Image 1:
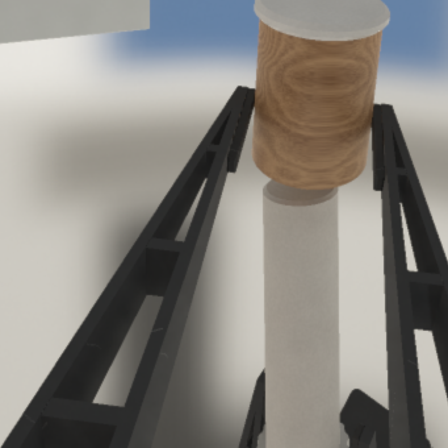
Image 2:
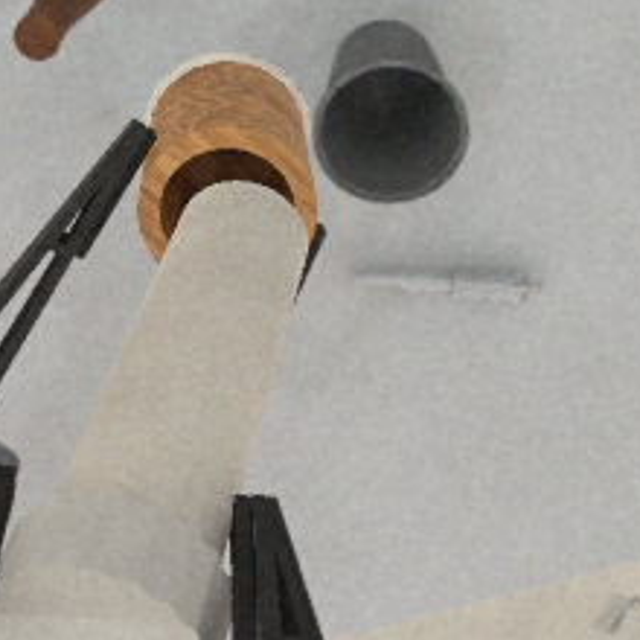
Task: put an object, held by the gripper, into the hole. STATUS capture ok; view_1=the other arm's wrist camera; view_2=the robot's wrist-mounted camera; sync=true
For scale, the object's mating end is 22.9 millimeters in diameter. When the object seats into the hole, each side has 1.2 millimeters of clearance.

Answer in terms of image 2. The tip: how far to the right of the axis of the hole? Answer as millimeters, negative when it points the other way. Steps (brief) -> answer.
Tip at (244,235), hole at (227,212)
Gap along the axis ≈ 13.3 mm
Pushed straight in, it lands at (243,205)
Its miss has a component of 16.2 px right
Scale that way ≈ 5.4 px/mm
Offset = 16.2 / 5.4 = 3.0 mm
So: 3.0

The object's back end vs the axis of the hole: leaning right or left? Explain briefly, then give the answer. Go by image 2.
Tip at (244,235)
50 mm back along its center line: (178,416)
If it were straight, that would be at (249,381)
The difference has a component of 72.8 px left
At about 7.11 px/mm, that's 72.8 / 7.11 = 10.2 mm
Its back end leans asin(10.2 / 50) = 12° that way, so its tip points right
So: left

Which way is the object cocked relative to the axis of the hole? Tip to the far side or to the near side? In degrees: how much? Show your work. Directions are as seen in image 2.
Tip at (244,235)
50 mm back along its center line: (178,416)
If it were straight, that would be at (249,381)
The difference has a component of 40.2 px to the far side
At about 6.15 px/mm, that's 40.2 / 6.15 = 6.5 mm
Its back end leans asin(6.5 / 50) = 7° that way, so its tip points to the near side
So: 7 deg to the near side
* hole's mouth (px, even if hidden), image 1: (309,152)
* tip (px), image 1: (300,185)
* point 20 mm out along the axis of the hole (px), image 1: (304,210)
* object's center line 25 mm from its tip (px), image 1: (301,266)
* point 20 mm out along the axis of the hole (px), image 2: (227,257)
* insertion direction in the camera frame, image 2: [0.05, -0.38, 0.92]
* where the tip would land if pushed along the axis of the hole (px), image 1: (303,146)
